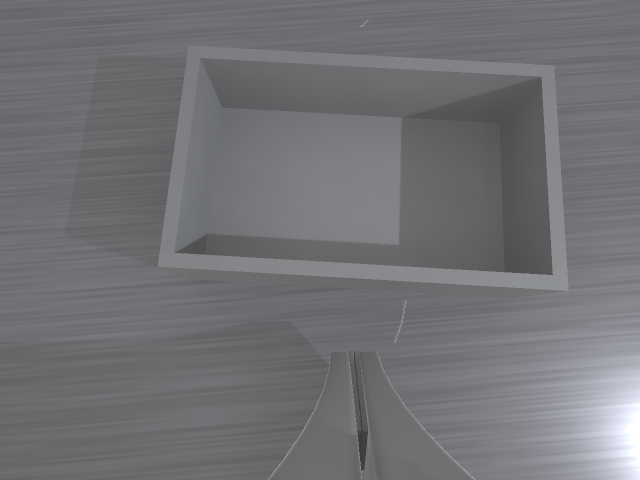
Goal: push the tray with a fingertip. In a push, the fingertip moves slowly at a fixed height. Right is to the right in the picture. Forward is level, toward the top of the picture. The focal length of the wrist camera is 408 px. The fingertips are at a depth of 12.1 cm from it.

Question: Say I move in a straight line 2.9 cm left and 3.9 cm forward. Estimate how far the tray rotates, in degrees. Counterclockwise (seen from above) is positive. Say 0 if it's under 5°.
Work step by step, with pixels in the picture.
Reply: The push goes from (352, 370) to (260, 241).
In the picture, it goes mostly up.
The center of mass is at (359, 184).
The push's line passes left of the center of mass.
Pushing up, left of the center of mass, turns it clockwise.
Answer: -17
